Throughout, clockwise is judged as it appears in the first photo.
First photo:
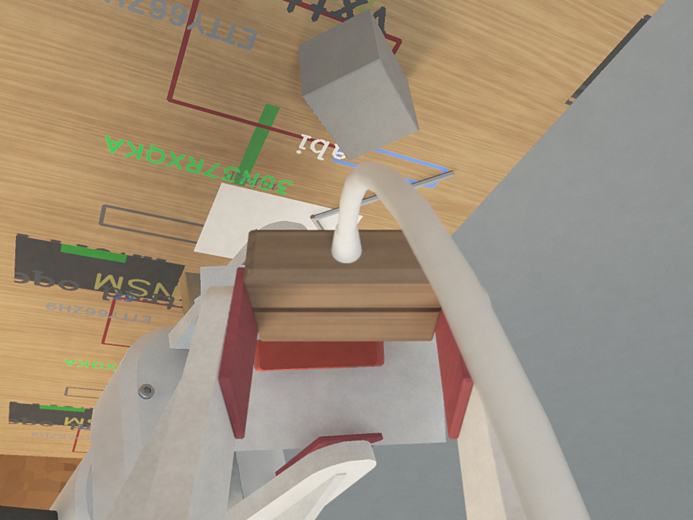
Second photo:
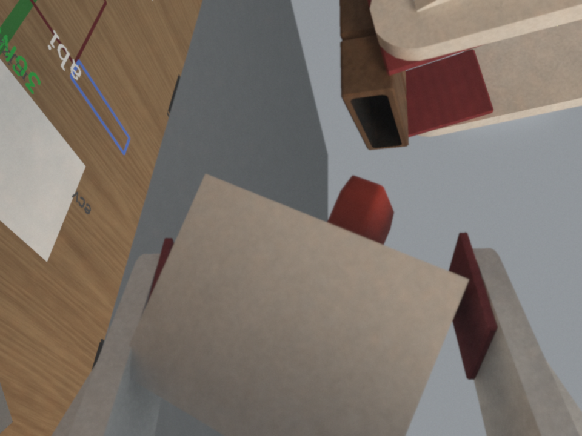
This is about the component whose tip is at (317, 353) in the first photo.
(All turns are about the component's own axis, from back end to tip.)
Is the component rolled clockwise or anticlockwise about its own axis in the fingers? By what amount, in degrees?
Clockwise, 14.5 degrees
